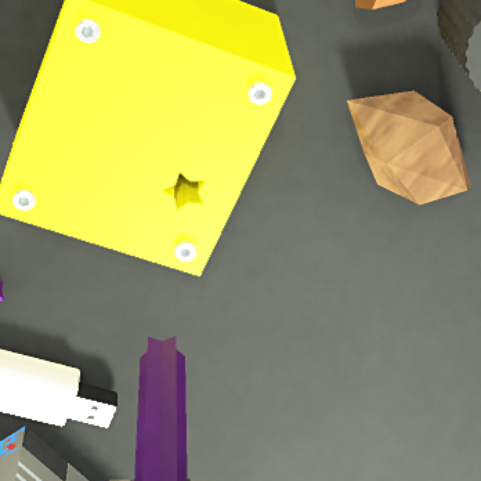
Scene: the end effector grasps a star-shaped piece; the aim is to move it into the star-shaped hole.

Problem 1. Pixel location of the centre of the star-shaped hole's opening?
x=185, y=191
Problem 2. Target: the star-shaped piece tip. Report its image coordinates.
x=162, y=351
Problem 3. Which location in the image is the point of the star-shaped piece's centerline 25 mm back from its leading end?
x=160, y=455
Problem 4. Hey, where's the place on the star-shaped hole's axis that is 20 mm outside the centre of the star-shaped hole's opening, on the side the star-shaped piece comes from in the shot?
x=186, y=244
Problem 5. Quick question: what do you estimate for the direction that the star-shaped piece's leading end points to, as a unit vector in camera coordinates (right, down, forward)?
[-0.07, -0.45, 0.89]
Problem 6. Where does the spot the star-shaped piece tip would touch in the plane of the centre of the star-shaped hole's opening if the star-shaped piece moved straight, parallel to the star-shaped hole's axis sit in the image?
x=164, y=236
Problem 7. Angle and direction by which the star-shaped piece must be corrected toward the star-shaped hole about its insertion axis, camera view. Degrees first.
22° clockwise
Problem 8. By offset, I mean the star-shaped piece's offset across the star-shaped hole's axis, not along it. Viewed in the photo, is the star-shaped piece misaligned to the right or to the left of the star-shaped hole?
Left
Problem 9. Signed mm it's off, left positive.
5 mm
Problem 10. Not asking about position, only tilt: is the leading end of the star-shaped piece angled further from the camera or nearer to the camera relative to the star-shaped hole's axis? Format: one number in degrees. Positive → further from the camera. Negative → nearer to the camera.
0
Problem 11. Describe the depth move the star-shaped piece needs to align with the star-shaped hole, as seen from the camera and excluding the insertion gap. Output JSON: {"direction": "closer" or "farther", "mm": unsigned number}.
{"direction": "closer", "mm": 11}
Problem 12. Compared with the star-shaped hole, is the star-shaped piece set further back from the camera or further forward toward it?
Further back
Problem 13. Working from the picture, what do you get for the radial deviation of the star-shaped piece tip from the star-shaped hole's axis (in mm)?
12 mm
